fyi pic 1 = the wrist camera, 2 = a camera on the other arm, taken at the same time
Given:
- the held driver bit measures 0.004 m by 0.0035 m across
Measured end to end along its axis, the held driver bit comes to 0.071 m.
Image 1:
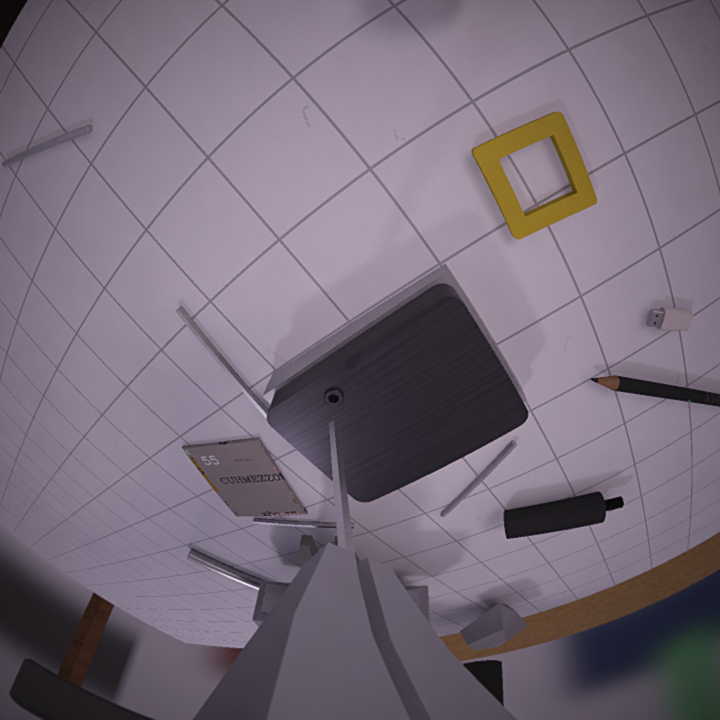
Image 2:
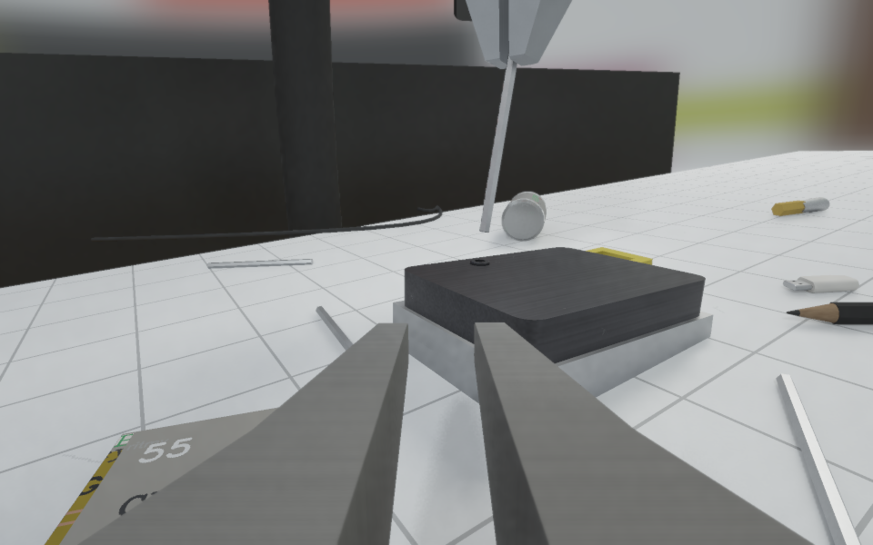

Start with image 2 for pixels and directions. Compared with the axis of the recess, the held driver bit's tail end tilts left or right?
right
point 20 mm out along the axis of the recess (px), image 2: (481, 208)
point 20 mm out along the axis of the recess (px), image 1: (328, 434)
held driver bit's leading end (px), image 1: (334, 424)

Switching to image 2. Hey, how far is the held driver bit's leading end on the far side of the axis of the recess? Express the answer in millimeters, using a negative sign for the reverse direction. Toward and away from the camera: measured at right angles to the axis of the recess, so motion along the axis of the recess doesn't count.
-2.8

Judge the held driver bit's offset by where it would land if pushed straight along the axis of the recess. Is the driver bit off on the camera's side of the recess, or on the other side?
the camera's side
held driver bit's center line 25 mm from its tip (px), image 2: (495, 164)
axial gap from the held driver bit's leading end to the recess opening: 11.5 mm

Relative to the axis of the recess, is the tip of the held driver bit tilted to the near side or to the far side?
near side
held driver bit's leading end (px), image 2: (484, 232)
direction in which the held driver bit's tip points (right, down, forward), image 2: [-0.15, 0.98, 0.10]

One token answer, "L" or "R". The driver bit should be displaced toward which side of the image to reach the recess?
L
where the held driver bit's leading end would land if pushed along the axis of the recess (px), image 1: (336, 405)
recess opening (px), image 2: (479, 260)
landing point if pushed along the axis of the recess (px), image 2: (482, 262)
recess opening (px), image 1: (333, 398)
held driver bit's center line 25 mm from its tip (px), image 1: (338, 467)
